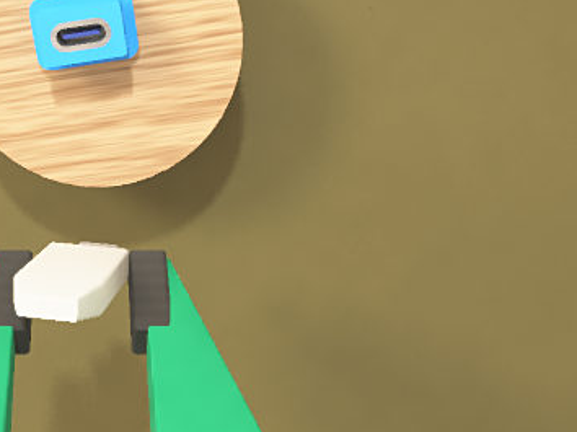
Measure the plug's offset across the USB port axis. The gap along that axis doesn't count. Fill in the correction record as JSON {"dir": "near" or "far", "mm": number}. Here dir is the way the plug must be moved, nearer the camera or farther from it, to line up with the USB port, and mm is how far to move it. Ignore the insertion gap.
{"dir": "near", "mm": 36}

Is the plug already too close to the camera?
No

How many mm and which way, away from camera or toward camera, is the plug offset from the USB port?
36 mm away from the camera.

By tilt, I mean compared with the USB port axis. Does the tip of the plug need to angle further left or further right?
Further left

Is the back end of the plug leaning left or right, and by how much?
Left, 12°

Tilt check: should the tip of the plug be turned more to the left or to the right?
left

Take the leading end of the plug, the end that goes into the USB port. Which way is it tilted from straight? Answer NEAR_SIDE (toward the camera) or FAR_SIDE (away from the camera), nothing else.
FAR_SIDE

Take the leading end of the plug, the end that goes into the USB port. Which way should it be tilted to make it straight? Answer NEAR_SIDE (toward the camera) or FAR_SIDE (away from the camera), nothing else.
NEAR_SIDE

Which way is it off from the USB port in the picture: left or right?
Right

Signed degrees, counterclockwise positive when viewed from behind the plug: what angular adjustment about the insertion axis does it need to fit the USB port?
+10
